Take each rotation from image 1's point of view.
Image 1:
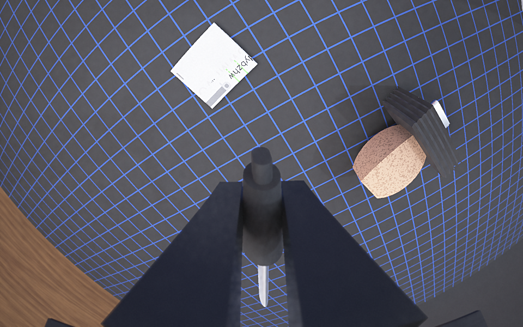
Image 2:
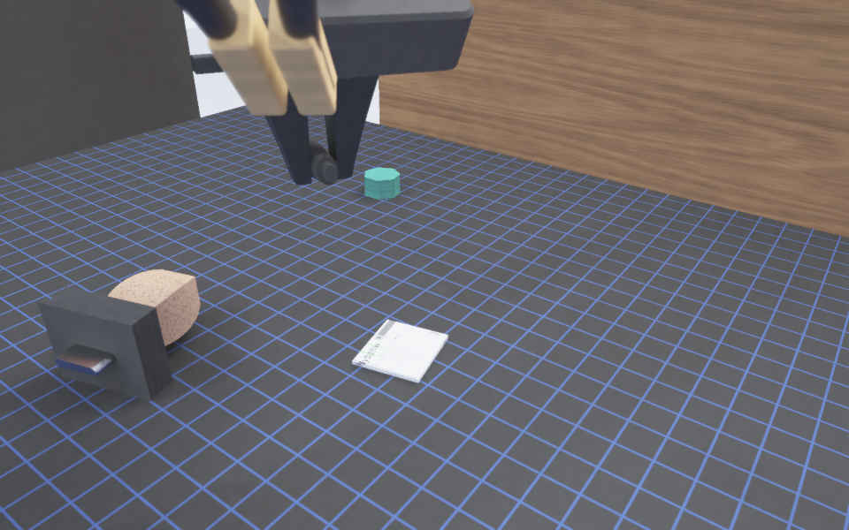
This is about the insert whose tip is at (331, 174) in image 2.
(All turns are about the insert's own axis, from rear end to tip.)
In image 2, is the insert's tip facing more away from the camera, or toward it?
Toward

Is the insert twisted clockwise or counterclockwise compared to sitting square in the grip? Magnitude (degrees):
8° counterclockwise

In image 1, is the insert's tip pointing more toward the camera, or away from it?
Toward
